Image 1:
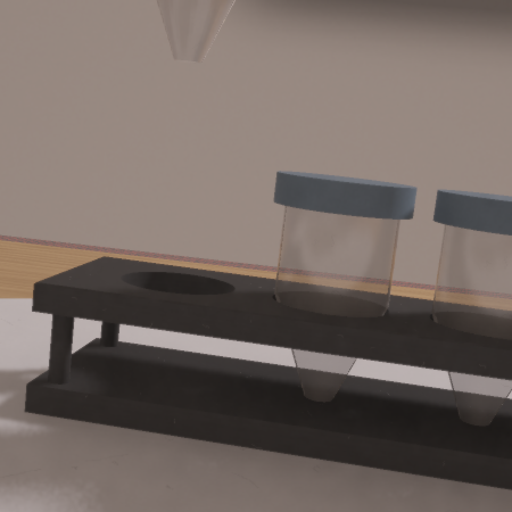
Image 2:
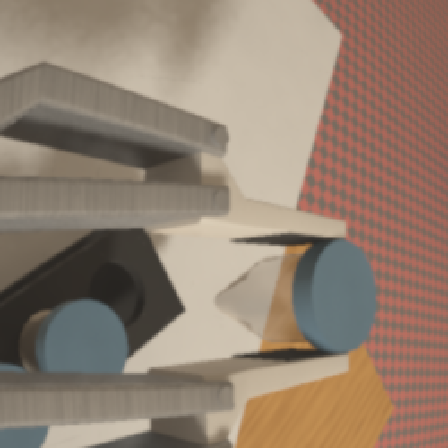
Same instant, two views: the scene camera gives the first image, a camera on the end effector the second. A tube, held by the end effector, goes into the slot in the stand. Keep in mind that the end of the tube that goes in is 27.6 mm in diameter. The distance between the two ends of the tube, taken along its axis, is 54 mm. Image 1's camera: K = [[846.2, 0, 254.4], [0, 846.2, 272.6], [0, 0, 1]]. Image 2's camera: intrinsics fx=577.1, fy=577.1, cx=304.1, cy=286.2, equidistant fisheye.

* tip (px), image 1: (187, 61)
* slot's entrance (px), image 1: (178, 282)
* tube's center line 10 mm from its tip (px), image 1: (191, 20)
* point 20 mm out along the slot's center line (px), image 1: (186, 201)
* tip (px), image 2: (221, 302)
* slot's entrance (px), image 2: (118, 294)
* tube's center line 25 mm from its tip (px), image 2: (274, 299)
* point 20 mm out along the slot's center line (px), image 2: (145, 292)
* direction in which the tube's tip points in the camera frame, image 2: [-0.78, 0.05, 0.63]
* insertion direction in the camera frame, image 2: [-0.78, 0.05, 0.63]
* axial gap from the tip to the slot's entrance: 54 mm
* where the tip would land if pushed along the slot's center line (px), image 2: (136, 306)
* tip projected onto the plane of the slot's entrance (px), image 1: (167, 274)

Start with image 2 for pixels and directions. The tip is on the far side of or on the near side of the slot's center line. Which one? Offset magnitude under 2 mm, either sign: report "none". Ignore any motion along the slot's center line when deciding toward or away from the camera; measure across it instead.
far side

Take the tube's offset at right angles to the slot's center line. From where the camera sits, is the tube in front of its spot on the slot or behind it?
behind

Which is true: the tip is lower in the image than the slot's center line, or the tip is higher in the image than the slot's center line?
lower
